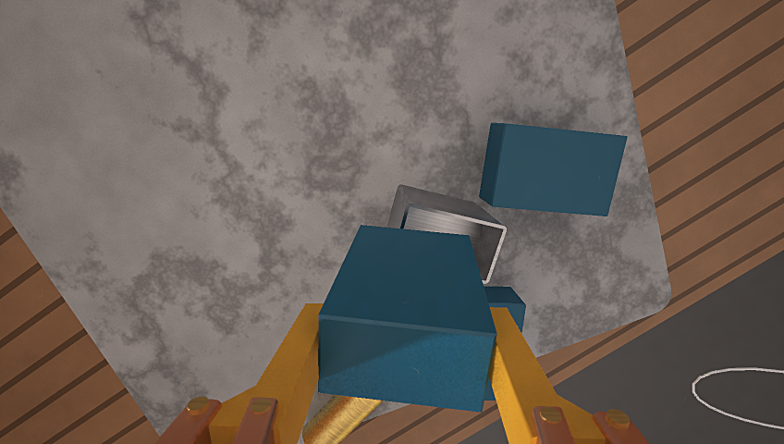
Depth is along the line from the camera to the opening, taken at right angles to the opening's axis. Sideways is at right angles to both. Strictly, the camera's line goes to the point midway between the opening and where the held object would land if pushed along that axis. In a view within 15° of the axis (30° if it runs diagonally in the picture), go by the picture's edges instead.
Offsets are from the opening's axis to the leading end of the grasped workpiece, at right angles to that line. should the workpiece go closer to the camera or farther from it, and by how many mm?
farther from the camera, 15 mm

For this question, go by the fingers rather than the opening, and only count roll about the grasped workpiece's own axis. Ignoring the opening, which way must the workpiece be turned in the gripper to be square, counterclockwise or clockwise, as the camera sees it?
It must be turned counterclockwise in the gripper.

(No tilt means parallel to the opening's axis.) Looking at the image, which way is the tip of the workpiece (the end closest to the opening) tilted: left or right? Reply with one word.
right

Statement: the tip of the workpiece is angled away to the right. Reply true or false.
true

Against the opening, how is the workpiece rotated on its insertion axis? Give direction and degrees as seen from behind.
Anticlockwise 10°

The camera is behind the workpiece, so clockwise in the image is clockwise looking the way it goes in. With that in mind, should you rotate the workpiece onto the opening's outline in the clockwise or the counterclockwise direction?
Rotate it in the clockwise direction.

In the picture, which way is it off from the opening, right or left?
left

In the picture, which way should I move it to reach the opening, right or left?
right

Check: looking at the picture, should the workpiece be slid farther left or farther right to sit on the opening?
Farther right
